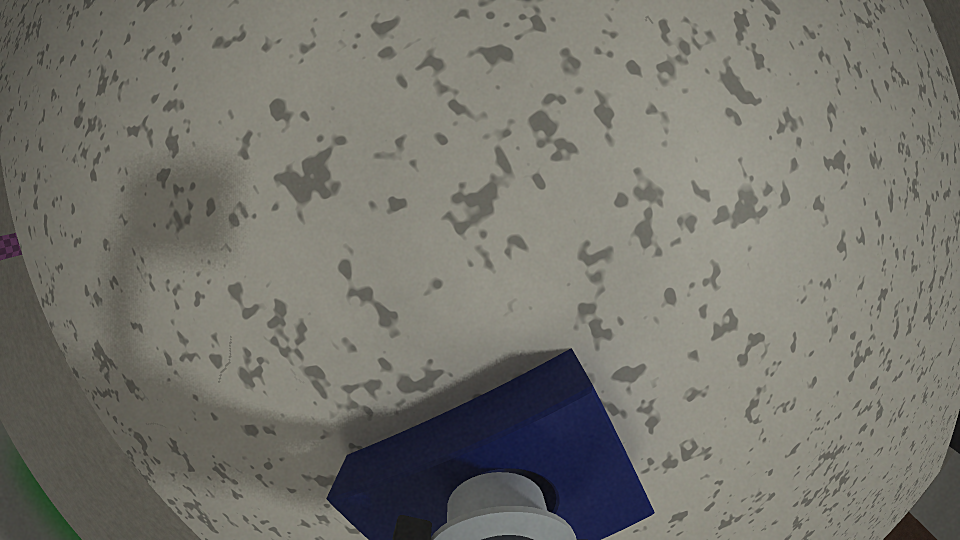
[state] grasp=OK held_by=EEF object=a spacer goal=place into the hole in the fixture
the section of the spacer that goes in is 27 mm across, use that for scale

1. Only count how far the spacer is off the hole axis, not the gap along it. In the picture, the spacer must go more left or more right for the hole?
More right
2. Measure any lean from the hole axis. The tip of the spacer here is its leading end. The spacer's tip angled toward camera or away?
away
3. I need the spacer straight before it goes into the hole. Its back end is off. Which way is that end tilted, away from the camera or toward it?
Toward the camera.
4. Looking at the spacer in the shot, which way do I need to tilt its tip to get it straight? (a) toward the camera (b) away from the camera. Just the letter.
a
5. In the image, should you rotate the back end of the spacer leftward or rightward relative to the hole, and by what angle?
Leftward, 3°
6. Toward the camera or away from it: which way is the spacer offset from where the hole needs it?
Toward
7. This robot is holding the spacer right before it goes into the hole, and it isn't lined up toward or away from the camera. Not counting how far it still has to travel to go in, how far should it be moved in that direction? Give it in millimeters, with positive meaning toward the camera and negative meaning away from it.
-3 mm
